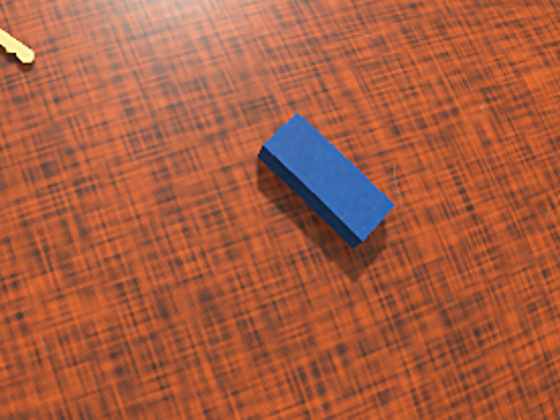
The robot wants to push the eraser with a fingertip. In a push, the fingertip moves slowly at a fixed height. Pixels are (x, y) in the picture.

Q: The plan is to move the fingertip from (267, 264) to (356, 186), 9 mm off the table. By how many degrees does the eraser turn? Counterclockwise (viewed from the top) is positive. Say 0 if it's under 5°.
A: 43
